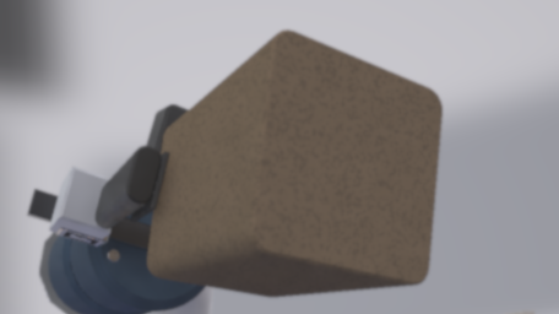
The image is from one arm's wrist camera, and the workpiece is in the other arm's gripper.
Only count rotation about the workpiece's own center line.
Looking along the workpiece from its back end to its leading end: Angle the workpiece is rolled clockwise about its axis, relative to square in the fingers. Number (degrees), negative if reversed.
6

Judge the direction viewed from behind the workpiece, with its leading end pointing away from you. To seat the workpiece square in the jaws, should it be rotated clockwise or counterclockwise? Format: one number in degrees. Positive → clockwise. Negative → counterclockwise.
-6

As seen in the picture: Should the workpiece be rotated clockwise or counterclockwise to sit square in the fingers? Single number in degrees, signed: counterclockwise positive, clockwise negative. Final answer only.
-6

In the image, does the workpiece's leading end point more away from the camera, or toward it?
toward

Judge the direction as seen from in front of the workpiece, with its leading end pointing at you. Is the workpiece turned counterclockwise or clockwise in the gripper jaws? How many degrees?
counterclockwise, 6 degrees
